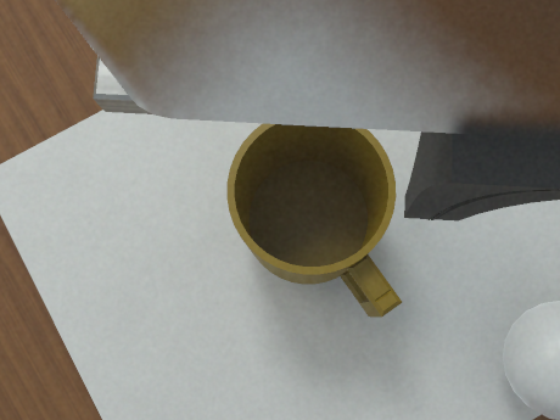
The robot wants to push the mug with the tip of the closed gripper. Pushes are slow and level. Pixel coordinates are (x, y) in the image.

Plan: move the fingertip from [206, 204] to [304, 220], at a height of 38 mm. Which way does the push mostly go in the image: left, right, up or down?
right

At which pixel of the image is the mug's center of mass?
[315, 217]

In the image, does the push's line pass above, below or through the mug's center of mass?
Through it

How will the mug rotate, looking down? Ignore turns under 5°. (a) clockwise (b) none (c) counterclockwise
b
